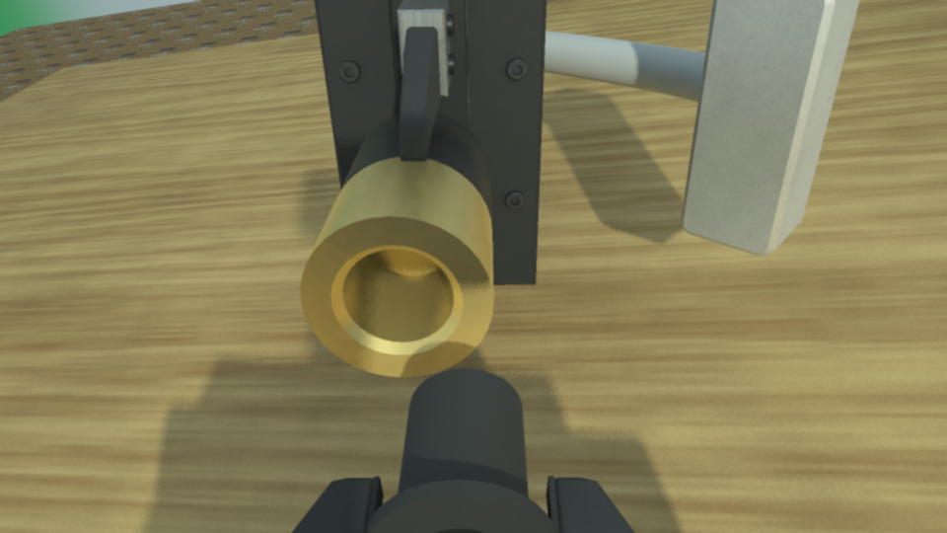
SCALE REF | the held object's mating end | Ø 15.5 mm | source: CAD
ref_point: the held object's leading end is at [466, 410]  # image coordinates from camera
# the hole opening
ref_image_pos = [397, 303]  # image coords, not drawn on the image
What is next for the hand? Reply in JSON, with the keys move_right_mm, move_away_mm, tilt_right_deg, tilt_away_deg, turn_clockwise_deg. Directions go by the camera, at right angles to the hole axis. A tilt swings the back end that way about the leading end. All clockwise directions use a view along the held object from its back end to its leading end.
{"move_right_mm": -11.7, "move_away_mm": -5.0, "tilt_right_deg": 0, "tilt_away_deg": -2, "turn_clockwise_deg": 0}

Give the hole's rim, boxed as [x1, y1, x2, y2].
[340, 254, 453, 347]

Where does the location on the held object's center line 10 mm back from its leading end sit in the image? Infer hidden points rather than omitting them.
[464, 470]

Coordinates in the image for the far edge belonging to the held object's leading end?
[459, 448]

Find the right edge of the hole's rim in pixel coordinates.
[453, 309]

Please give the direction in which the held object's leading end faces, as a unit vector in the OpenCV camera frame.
[0.01, -0.55, 0.84]

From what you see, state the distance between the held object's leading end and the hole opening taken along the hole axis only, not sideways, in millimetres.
16.6

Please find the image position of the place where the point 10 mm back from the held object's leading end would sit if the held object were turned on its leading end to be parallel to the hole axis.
[463, 467]

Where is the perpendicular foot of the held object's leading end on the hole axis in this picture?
[382, 373]

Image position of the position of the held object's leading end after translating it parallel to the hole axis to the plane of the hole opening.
[468, 337]
